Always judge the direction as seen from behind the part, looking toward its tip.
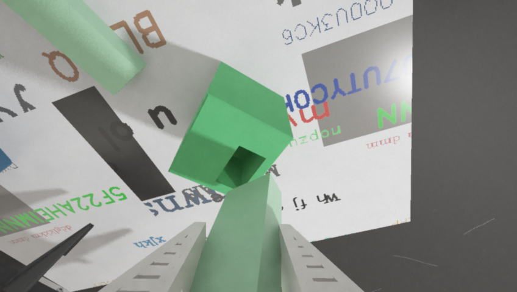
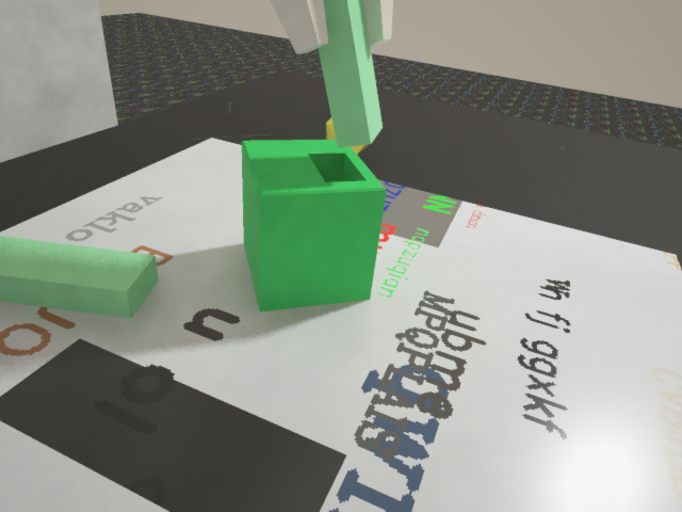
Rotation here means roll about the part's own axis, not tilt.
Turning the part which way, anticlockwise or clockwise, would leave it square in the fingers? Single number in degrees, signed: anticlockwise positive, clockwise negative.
-30.6
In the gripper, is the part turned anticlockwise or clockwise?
anticlockwise
